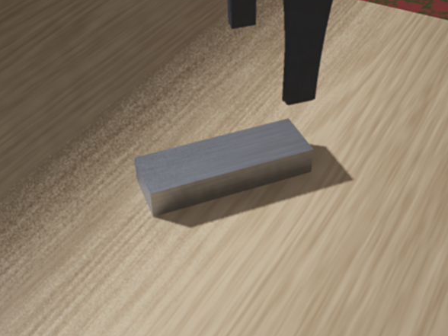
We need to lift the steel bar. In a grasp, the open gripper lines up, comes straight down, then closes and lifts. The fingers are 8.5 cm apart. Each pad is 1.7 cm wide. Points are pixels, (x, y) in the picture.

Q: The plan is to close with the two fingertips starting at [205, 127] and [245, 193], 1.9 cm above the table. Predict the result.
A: It's held firmly, and lifts cleanly.
